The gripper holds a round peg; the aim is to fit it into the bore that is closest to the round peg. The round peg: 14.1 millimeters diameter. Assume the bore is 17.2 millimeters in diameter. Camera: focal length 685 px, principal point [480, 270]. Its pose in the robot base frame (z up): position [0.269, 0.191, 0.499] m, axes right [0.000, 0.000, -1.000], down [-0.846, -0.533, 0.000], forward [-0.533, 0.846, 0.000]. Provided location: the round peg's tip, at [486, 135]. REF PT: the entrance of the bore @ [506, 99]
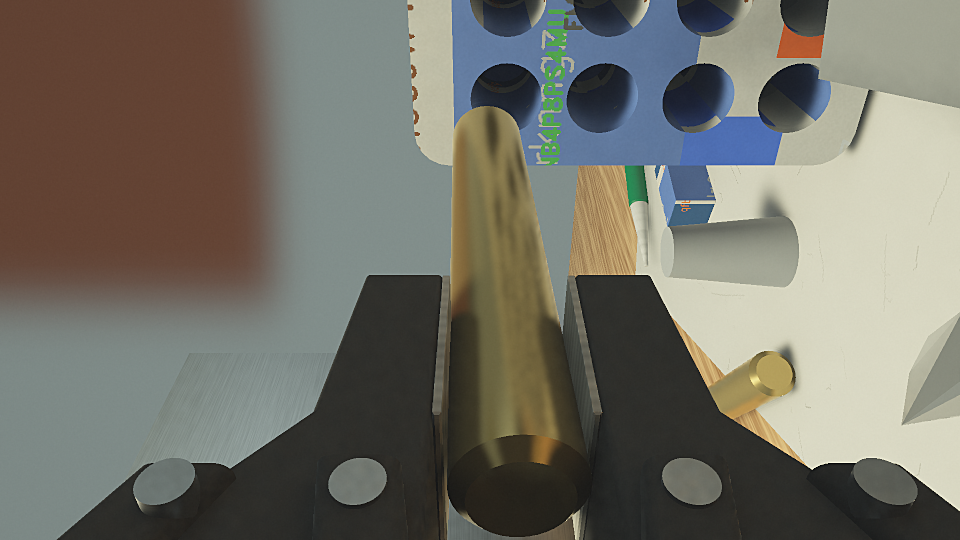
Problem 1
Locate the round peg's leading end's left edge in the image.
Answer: [460, 137]

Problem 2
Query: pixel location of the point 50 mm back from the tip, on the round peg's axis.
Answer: [497, 258]

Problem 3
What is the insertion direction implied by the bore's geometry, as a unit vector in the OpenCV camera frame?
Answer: [0.00, -0.53, 0.85]

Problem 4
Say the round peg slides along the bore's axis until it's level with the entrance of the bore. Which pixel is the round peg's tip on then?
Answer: [485, 99]

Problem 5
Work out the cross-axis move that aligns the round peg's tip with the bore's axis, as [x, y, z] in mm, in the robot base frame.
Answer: [0.1, 0.0, -5.0]

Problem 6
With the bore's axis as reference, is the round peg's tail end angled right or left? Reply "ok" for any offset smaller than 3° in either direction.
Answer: ok

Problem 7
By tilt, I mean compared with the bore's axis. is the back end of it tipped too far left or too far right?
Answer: right

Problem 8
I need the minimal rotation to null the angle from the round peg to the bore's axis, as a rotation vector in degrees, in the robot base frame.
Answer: [-2, 0, 0]

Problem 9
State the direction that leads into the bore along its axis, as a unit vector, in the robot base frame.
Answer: [0.00, 1.00, 0.00]

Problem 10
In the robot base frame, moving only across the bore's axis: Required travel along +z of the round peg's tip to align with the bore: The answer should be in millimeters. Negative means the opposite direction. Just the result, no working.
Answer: -5.0
